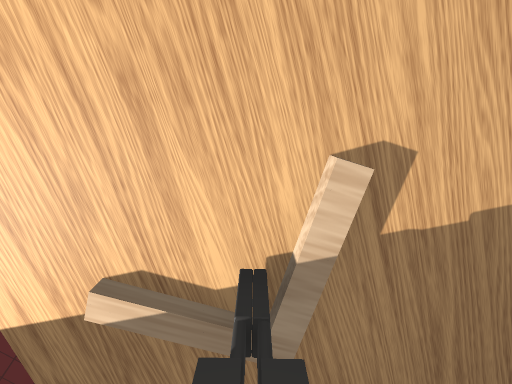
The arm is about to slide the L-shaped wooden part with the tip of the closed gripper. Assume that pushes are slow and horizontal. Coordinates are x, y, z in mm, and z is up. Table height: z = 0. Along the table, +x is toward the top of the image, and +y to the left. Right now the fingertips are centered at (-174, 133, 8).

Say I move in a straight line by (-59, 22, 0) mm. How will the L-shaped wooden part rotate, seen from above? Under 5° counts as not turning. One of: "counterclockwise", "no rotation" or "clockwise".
no rotation

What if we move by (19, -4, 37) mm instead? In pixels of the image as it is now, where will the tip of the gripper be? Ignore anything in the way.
(260, 297)

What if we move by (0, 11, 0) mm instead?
(233, 285)

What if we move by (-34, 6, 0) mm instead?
(243, 331)

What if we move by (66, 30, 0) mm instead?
(196, 177)
